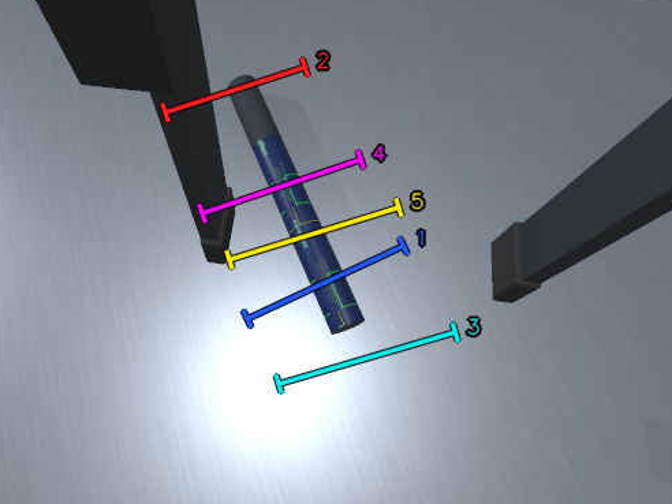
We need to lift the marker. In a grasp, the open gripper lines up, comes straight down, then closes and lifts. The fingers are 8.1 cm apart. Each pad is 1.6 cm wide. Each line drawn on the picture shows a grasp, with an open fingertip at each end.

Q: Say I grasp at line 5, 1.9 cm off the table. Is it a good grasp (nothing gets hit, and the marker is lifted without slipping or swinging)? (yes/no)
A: no
